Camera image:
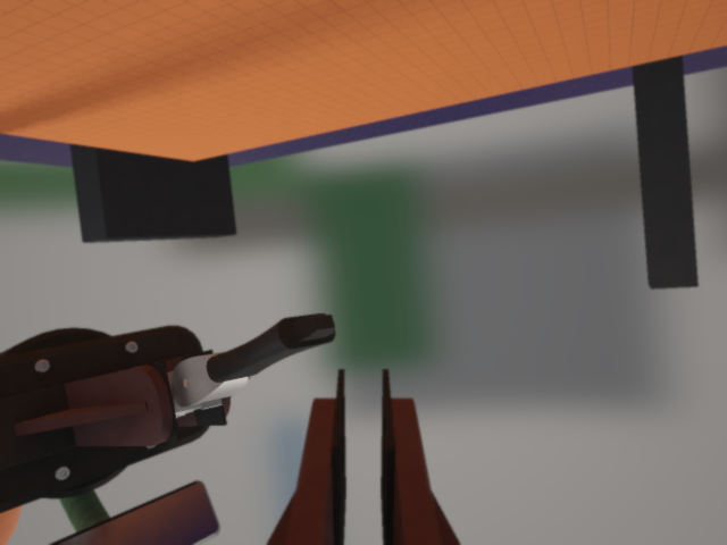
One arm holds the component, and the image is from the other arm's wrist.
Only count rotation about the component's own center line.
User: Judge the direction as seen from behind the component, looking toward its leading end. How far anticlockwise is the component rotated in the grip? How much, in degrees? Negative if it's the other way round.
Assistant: 4.0
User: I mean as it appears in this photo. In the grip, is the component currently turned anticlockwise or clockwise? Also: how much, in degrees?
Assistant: Clockwise, 4.0 deg
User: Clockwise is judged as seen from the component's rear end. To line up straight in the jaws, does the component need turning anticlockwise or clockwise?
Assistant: Clockwise
